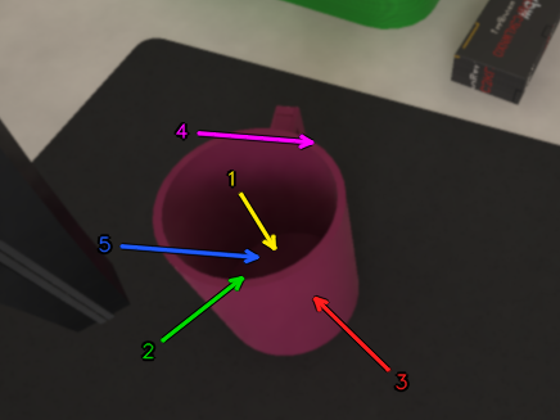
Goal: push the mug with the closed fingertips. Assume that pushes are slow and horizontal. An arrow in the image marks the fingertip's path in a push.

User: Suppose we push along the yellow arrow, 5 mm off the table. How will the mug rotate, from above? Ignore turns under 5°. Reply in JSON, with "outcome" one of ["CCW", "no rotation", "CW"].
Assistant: {"outcome": "no rotation"}
